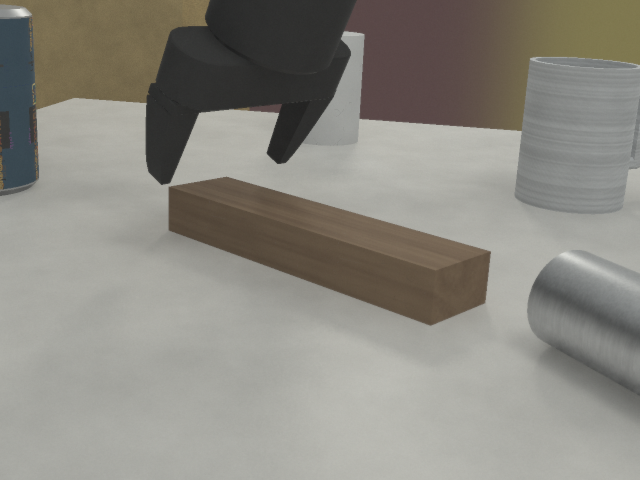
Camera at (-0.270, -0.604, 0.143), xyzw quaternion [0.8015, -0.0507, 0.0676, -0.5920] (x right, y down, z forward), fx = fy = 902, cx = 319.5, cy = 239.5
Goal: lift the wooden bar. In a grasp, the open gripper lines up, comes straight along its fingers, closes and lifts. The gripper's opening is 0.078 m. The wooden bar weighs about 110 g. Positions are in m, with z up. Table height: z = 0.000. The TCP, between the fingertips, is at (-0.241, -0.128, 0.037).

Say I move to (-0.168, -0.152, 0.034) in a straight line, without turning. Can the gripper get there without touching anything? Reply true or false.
true
